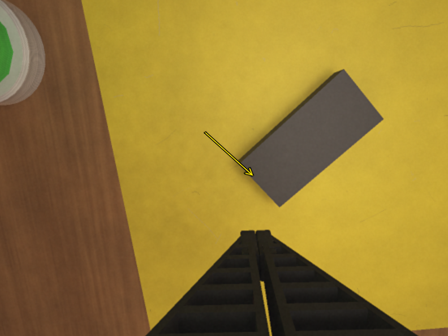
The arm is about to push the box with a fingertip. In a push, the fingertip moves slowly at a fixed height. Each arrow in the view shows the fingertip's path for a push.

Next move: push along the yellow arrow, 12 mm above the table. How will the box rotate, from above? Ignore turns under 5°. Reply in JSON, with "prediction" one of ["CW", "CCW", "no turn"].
{"prediction": "CCW"}
